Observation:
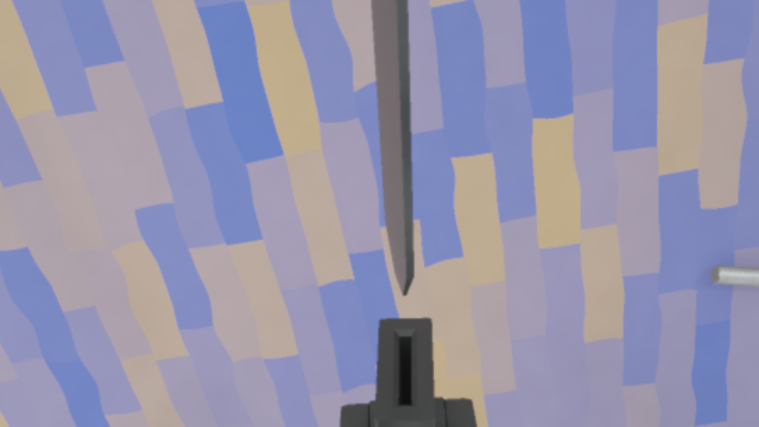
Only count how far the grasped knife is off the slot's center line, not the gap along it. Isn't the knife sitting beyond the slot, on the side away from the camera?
Yes
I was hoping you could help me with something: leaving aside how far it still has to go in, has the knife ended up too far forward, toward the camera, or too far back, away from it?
back
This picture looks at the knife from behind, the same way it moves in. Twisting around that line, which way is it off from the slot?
Counterclockwise.
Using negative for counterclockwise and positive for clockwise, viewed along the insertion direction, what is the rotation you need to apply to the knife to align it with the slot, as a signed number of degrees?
+13.9°
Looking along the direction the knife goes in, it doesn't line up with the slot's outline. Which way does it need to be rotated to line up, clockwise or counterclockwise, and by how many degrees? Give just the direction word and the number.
clockwise 13.9
